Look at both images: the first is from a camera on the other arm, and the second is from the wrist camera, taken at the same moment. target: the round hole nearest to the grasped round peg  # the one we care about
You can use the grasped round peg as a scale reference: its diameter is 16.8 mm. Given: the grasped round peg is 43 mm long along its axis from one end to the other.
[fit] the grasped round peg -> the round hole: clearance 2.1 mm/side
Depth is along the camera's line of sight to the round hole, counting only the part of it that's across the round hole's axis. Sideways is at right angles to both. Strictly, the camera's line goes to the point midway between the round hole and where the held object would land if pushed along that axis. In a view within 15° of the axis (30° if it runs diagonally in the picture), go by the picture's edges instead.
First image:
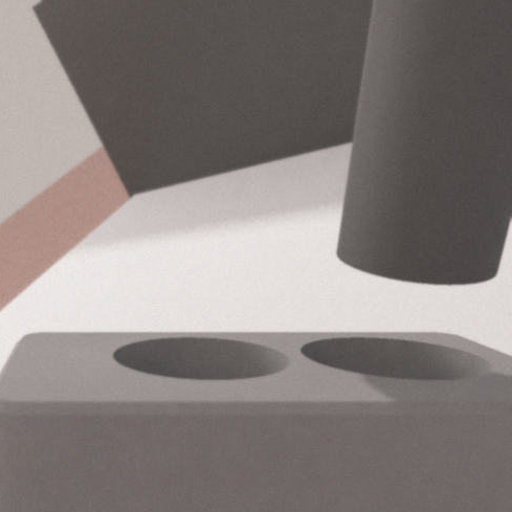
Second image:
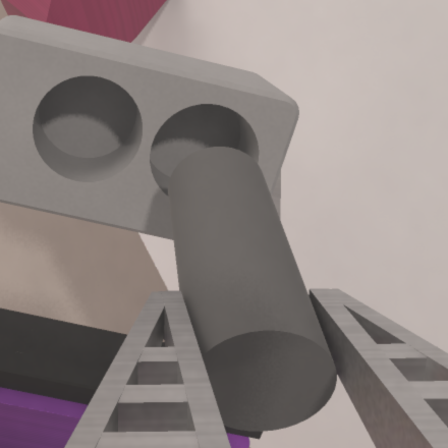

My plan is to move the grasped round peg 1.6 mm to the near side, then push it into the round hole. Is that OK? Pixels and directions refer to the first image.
Not yet. That move goes the wrong way. Tilt the grasped round peg's back end 5 degrees left and 11 degrees to the far side, pivoting on its tip. Move the grasped round peg 1.6 mm to the far side. Then push it straight in.
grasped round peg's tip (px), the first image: (413, 260)
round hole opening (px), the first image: (391, 355)
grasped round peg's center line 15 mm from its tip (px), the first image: (440, 124)
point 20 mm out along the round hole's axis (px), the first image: (405, 186)
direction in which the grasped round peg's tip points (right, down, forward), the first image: [0.00, 0.92, 0.39]
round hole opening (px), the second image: (204, 157)
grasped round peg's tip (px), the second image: (215, 188)
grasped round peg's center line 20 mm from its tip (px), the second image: (233, 259)
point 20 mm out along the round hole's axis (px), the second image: (225, 193)
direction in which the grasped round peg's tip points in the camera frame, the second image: [0.05, -0.49, 0.87]
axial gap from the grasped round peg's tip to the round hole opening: 11.7 mm
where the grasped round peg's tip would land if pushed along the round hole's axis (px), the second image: (204, 167)
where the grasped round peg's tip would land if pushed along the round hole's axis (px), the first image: (404, 360)
